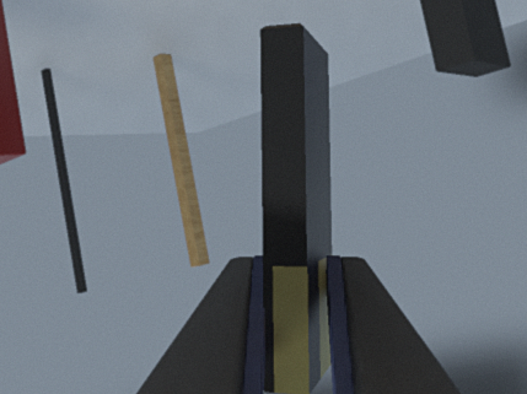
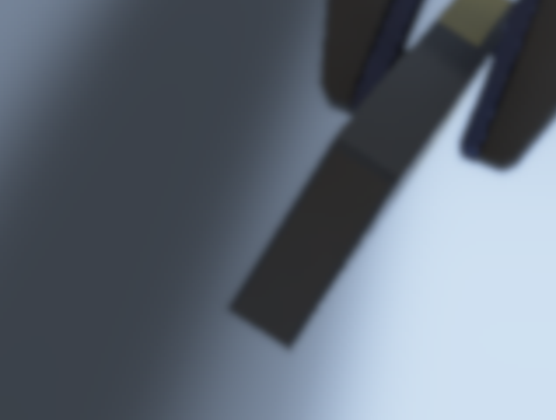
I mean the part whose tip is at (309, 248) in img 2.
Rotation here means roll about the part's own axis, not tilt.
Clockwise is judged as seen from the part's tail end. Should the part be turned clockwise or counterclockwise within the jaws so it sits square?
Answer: Clockwise
